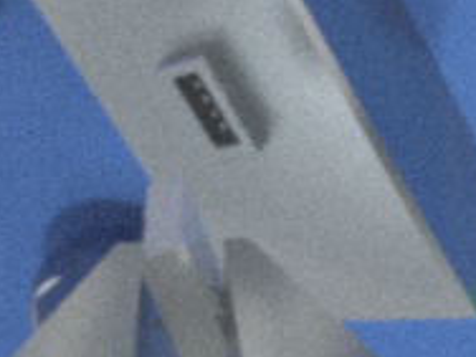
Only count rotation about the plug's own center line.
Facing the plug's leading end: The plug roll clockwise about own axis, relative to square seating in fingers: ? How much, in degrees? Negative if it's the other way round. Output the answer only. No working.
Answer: +19

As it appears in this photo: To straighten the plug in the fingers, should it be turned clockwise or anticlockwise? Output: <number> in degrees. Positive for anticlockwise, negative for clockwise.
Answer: -19
